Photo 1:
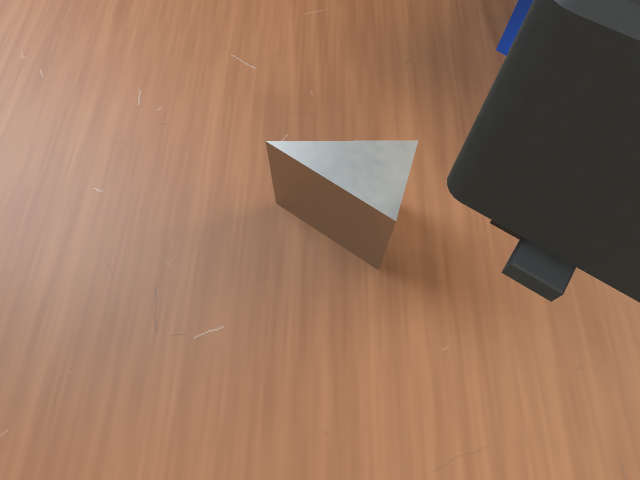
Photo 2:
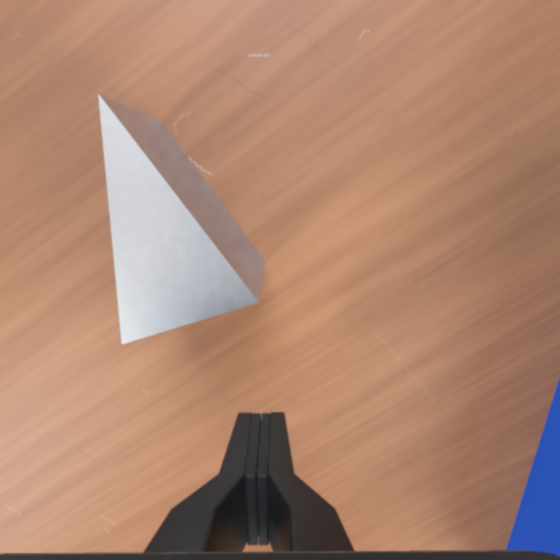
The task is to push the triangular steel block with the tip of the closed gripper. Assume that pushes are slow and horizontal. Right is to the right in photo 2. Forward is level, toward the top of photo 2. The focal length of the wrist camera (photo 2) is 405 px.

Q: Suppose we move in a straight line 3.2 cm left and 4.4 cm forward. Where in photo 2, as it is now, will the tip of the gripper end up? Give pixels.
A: (137, 294)

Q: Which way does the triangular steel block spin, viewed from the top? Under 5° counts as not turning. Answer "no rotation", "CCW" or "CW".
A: CW
